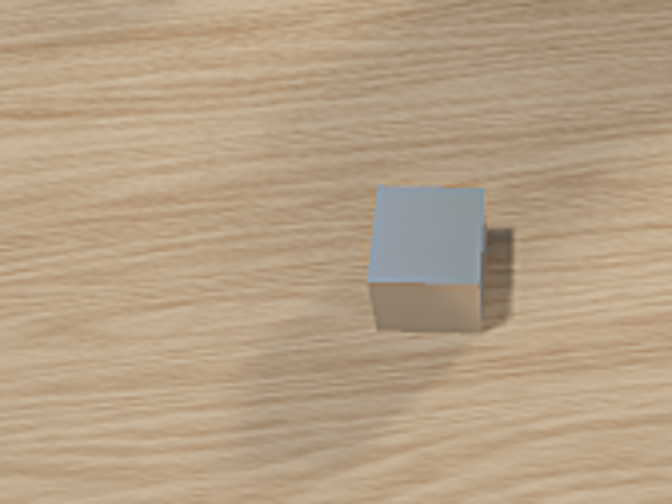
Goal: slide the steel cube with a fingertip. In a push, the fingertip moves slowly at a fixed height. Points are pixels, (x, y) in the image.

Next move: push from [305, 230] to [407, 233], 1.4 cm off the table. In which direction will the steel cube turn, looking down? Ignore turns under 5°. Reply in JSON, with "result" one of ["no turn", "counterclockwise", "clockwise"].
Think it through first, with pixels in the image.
In the image, it goes mostly right.
The center of mass is at [430, 260].
The push's line passes above the center of mass.
Pushing right, above the center of mass, turns it clockwise.
Answer: {"result": "clockwise"}
